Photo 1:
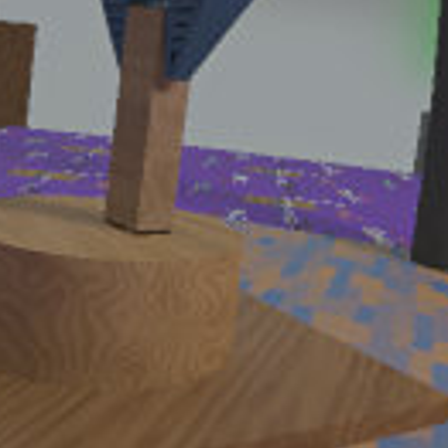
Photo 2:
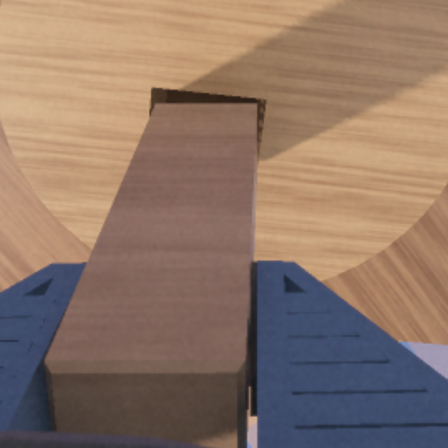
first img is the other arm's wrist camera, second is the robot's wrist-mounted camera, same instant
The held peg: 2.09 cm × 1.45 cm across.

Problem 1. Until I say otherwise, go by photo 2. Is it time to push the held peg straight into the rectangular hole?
Not yet. Roll the held peg 7 degrees clockwise, as seen from its rear end. Then push it straight in.
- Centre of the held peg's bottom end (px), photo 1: (137, 225)
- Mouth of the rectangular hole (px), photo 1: (137, 226)
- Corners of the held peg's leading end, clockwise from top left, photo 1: (107, 219), (137, 218), (168, 231), (137, 233)
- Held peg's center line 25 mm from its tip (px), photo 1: (145, 154)
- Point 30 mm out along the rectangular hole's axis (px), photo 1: (145, 141)
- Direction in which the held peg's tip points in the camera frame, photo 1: [-0.14, 0.97, 0.21]
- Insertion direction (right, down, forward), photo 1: [-0.13, 0.97, 0.20]
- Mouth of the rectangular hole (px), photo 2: (205, 132)
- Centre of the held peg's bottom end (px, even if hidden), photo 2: (207, 134)
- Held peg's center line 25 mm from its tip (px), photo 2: (195, 192)
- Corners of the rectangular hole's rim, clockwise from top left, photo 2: (151, 87), (266, 99), (256, 175), (145, 164)
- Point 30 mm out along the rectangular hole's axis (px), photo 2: (193, 204)
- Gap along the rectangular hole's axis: 0.4 mm
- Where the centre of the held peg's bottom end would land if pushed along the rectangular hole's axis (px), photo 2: (207, 133)
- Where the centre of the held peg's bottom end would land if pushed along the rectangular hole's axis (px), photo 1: (137, 226)
